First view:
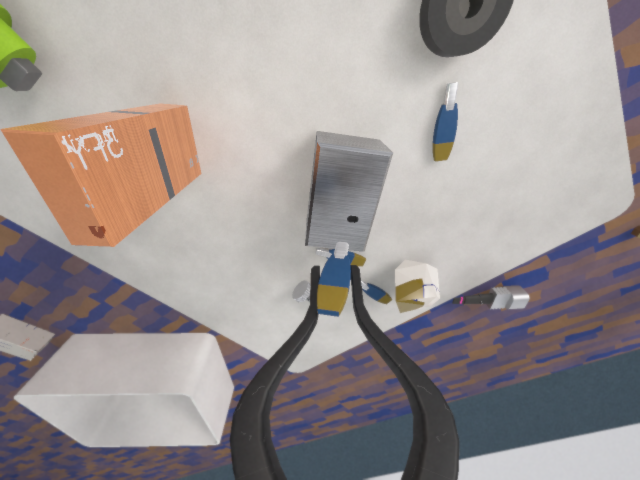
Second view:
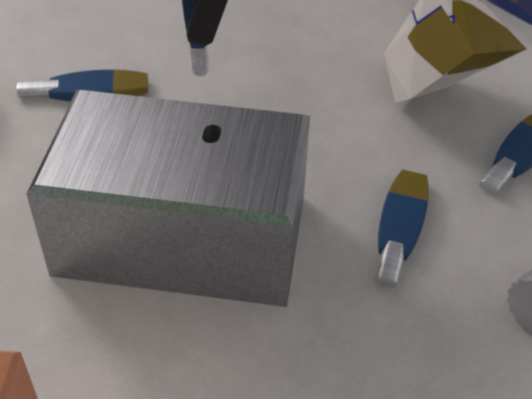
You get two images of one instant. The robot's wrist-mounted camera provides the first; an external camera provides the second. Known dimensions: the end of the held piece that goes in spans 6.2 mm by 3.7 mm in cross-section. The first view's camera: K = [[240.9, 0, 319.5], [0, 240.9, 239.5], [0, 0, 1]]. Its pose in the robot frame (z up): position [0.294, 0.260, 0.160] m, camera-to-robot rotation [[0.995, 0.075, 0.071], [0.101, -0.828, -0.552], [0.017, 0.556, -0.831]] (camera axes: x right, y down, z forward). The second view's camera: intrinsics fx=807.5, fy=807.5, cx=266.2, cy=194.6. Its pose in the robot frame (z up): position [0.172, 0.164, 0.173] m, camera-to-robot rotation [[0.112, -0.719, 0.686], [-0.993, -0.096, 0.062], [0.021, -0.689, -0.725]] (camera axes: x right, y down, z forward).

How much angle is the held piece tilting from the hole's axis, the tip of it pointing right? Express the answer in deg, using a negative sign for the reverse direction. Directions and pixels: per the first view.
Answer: 12
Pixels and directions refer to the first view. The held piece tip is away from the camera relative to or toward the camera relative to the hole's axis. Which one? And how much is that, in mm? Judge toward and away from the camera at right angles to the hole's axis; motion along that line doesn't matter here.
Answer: Toward, 3 mm
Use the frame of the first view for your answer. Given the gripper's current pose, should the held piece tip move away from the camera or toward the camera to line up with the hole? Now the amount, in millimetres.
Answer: Away, 3 mm
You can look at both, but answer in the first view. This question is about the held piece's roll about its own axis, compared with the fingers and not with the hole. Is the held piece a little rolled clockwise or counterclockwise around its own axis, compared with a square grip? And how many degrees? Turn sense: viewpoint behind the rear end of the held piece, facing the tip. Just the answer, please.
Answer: 0°
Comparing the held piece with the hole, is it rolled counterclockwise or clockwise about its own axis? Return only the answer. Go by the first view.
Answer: Counterclockwise
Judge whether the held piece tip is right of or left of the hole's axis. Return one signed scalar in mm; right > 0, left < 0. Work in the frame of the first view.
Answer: -8
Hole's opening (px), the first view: (352, 219)
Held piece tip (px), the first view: (342, 244)
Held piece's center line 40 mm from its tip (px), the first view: (329, 307)
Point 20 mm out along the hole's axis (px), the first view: (357, 237)
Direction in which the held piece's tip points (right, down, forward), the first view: [0.19, -0.55, 0.81]
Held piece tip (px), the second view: (200, 66)
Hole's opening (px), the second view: (211, 133)
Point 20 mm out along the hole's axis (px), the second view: (209, 71)
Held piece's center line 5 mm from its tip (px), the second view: (199, 51)
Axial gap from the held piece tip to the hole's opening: 28 mm
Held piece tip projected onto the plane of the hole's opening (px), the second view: (204, 157)
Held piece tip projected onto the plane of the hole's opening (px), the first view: (338, 217)
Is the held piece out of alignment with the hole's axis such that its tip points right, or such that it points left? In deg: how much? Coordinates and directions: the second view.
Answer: Right, 1°
